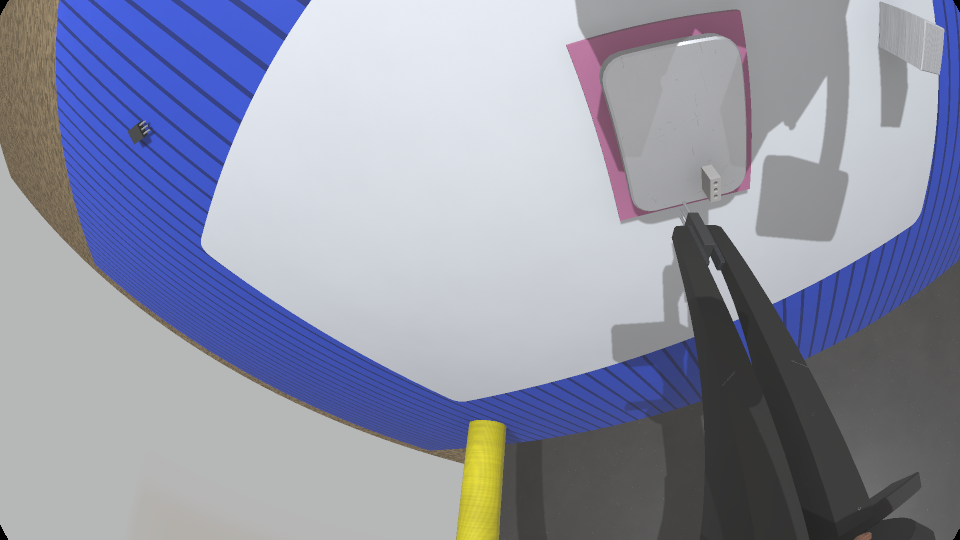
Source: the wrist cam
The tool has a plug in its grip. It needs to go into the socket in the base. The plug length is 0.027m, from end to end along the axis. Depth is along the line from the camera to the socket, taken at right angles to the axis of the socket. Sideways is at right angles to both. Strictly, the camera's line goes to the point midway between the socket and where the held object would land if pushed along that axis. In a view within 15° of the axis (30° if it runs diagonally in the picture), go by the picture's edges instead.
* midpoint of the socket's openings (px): [715, 190]
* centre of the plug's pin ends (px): [681, 208]
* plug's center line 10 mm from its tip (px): [690, 224]
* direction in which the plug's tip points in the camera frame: [0.09, -0.74, 0.67]
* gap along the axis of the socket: 4.7 mm
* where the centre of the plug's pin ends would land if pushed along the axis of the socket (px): [678, 202]
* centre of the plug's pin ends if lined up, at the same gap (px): [720, 196]
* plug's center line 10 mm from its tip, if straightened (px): [689, 224]
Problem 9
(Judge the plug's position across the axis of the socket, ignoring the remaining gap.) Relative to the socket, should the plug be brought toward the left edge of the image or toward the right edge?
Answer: It should be brought toward the right edge.
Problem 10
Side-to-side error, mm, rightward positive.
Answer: -17.3 mm
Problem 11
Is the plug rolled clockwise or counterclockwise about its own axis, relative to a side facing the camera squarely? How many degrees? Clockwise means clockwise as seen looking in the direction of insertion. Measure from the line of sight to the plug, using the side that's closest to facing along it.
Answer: 36° clockwise
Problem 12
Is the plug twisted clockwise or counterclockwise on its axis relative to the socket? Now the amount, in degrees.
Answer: 16° clockwise
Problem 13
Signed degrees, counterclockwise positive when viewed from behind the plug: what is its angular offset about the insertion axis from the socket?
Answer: -16
